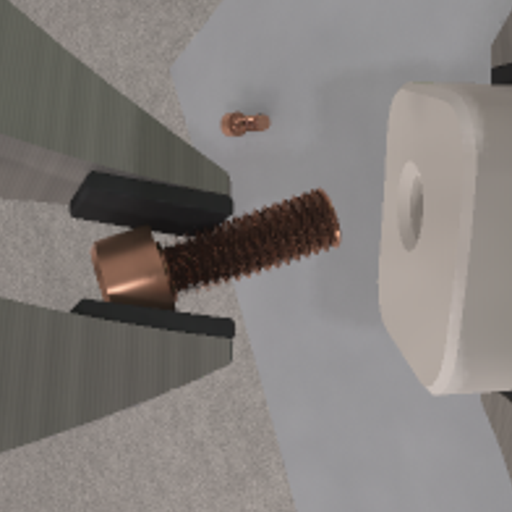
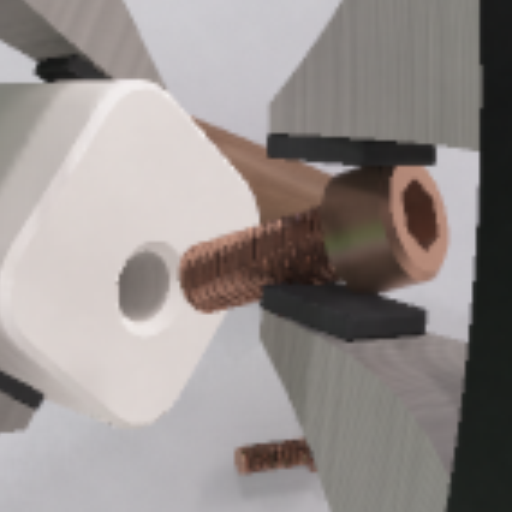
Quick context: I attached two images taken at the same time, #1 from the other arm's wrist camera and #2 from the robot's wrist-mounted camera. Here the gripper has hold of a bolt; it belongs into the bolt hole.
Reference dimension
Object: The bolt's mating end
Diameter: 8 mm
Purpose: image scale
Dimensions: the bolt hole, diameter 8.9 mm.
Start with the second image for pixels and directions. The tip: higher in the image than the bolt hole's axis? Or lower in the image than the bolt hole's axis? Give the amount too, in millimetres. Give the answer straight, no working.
2 mm higher
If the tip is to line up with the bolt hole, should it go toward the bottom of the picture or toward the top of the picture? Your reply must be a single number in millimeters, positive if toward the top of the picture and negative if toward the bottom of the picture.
-2
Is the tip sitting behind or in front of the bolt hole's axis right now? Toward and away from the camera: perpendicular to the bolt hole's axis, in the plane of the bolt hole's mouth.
In front
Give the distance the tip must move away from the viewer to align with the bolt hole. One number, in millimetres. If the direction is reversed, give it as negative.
4
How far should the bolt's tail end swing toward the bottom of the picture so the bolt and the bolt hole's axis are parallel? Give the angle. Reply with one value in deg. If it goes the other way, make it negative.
19
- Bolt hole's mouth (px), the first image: (409, 206)
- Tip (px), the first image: (329, 216)
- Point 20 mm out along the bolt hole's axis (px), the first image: (259, 205)
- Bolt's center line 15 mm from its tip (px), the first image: (215, 255)
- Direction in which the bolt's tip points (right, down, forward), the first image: [0.95, -0.30, 0.01]
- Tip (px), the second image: (200, 279)
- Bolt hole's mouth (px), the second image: (151, 288)
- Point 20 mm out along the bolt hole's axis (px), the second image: (272, 314)
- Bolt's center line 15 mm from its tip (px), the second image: (306, 249)
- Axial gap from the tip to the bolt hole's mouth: 12 mm
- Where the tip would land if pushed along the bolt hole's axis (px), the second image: (133, 266)
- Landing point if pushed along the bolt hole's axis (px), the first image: (418, 216)
